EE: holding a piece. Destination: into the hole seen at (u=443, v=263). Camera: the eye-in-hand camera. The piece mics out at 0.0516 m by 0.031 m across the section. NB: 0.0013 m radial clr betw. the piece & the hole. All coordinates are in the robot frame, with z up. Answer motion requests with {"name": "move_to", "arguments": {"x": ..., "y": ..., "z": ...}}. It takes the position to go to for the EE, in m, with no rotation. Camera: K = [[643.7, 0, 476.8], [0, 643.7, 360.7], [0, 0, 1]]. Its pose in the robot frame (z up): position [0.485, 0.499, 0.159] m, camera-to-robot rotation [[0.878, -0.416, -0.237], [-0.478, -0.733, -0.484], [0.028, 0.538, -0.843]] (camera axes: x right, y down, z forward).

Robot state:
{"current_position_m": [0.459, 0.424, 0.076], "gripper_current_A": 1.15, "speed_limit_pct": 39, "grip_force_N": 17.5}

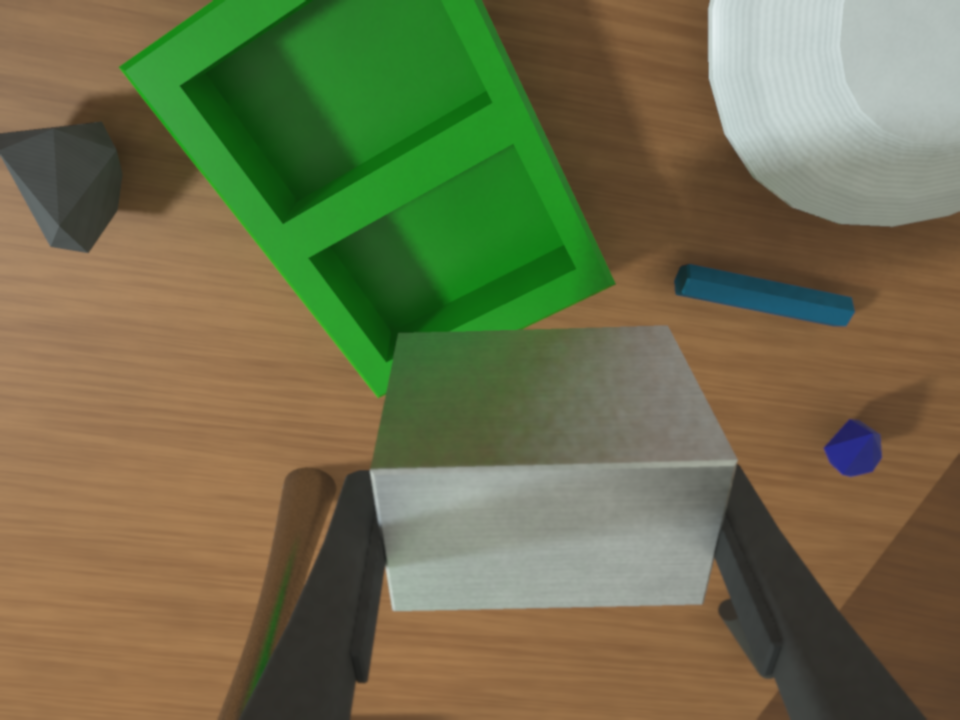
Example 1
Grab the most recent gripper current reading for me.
1.15 A
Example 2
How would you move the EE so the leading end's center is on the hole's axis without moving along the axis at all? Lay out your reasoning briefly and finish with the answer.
Now at [0.459, 0.424, 0.076]
Move by [-0.009, 0.021, 0.000]
x: 0.459 - 0.009 = 0.450
y: 0.424 + 0.021 = 0.445
z: 0.076 + 0.000 = 0.076
Answer: {"name": "move_to", "arguments": {"x": 0.450, "y": 0.445, "z": 0.076}}
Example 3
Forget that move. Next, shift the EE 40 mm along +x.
{"name": "move_to", "arguments": {"x": 0.499, "y": 0.424, "z": 0.076}}
